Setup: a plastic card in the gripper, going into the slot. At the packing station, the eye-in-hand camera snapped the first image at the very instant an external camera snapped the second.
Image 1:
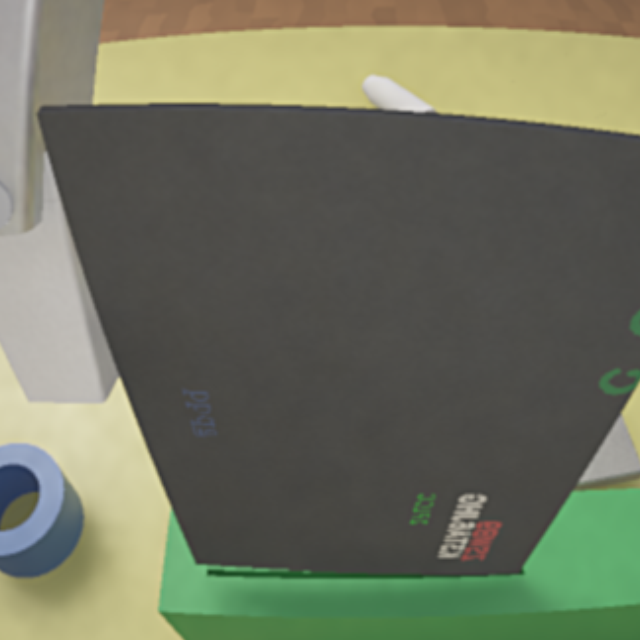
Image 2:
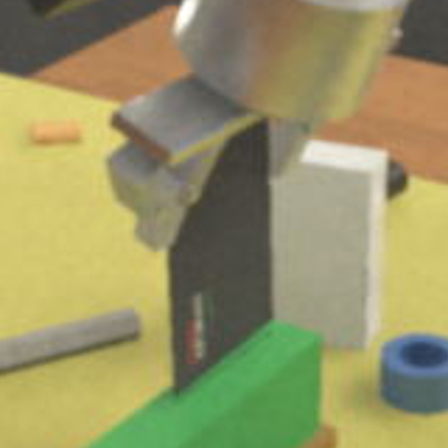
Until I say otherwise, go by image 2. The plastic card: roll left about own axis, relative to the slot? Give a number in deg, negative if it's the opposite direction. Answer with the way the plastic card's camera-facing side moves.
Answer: 1
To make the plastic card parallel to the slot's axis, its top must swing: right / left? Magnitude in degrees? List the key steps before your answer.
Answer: Bottom at (225, 357)
50 mm back along its center line: (220, 219)
If it were straight, that would be at (225, 216)
The difference has a component of 4.7 px left
At about 3.27 px/mm, that's 4.7 / 3.27 = 1.4 mm
Its top leans asin(1.4 / 50) = 2° that way, so its bottom points right
=> Right, 2°
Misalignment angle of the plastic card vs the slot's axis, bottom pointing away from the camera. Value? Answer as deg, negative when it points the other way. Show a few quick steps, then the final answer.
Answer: If it were straight, the plastic card would be seen about 60° from end-on
It's seen about 57° from end-on
Its top leans 60 - 57 = 3° toward the camera, so its bottom points away from the camera
=> 3
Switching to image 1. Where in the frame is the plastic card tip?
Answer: (358, 571)
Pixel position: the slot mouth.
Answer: (365, 575)
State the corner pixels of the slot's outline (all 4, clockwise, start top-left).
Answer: (212, 569), (518, 567), (519, 575), (211, 576)
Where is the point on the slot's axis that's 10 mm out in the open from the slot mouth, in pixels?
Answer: (365, 554)
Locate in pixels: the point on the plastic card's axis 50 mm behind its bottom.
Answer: (377, 405)
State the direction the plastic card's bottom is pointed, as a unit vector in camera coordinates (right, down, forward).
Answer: [-0.09, 0.61, 0.78]
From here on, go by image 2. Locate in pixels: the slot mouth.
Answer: (223, 367)
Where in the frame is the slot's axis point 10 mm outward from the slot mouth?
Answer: (223, 339)
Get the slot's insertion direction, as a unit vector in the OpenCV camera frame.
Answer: [0.00, 0.91, 0.40]
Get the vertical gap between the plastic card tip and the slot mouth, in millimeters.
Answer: 2.7 mm
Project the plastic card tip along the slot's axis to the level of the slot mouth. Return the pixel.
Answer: (225, 365)
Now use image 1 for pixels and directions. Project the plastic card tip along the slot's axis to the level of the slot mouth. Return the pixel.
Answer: (358, 576)
